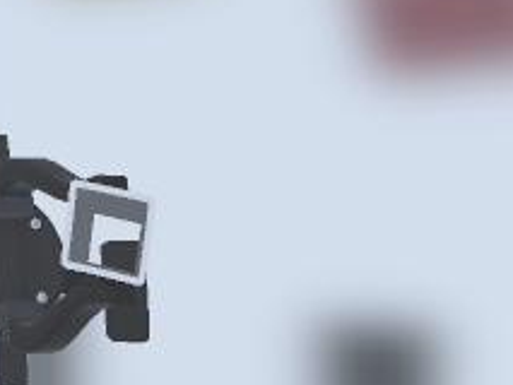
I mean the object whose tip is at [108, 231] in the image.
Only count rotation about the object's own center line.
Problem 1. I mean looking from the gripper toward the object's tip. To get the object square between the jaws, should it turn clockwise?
Yes

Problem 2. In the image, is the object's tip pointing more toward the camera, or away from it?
Toward

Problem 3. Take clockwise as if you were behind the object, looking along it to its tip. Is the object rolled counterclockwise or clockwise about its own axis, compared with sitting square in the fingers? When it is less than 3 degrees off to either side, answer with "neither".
Counterclockwise

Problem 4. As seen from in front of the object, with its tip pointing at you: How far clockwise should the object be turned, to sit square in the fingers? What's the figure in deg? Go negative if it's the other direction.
-13
